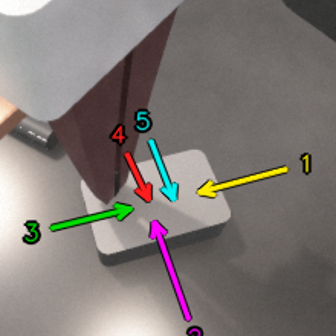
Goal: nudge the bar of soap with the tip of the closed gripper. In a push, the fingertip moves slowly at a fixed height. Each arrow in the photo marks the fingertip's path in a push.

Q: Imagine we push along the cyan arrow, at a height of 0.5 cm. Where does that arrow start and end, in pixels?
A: From (151, 141) to (173, 198)

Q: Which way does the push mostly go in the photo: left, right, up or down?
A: down

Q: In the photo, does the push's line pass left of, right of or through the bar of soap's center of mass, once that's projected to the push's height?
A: Right of it

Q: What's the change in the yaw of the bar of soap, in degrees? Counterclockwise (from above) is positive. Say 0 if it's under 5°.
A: -22
